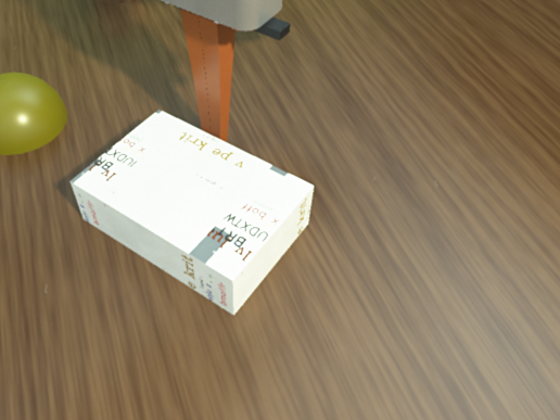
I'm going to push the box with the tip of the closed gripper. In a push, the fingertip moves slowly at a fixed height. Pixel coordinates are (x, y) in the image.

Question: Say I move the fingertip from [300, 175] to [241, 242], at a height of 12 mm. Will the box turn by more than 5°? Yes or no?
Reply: Yes
